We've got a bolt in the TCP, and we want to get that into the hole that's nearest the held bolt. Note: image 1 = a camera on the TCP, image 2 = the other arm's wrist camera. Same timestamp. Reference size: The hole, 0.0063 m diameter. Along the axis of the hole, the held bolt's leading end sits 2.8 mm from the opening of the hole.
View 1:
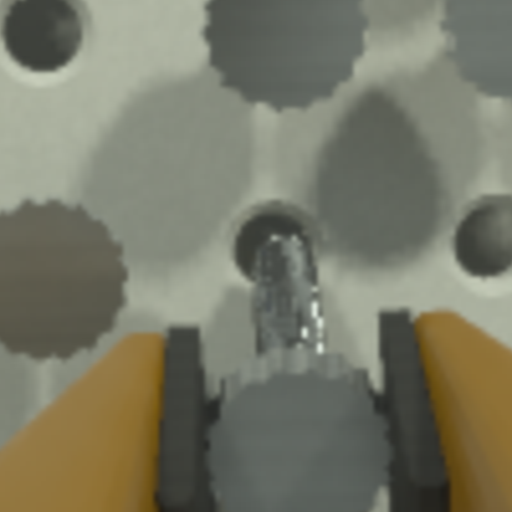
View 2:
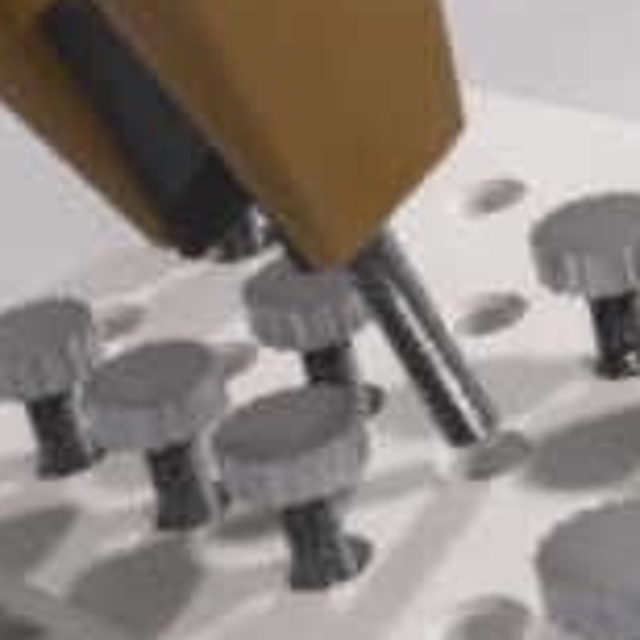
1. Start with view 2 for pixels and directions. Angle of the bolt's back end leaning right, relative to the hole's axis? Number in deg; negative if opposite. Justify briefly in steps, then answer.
Leading end at (472, 430)
10 mm back along its center line: (419, 338)
If it were straight, that would be at (446, 322)
The difference has a component of 29.6 px left
At about 12.52 px/mm, that's 29.6 / 12.52 = 2.4 mm
Its back end leans asin(2.4 / 10) = 14° that way, so its leading end points right
Answer: -14

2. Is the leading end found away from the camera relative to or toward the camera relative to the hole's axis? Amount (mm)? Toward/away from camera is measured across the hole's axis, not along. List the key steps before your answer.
Leading end at (472, 430), hole at (481, 454)
Gap along the axis ≈ 2.8 mm
Pushed straight in, it lands at (480, 460)
Its miss has a component of 5.0 px toward the camera
Scale that way ≈ 6.03 px/mm
Offset = 5.0 / 6.03 = 0.8 mm
Answer: toward, 0.8 mm

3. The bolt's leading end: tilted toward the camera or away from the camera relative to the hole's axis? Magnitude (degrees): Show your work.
If it were straight, the bolt would be seen about 61° from end-on
It's seen about 57° from end-on
Its back end leans 61 - 57 = 4° toward the camera, so its leading end points away from the camera
Answer: away, 4 degrees
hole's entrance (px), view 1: (273, 252)
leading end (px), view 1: (284, 264)
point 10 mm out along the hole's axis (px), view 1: (286, 268)
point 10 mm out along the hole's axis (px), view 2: (455, 348)
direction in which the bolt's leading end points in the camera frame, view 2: [0.48, 0.77, 0.42]
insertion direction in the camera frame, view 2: [0.26, 0.89, 0.37]
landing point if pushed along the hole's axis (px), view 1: (280, 260)
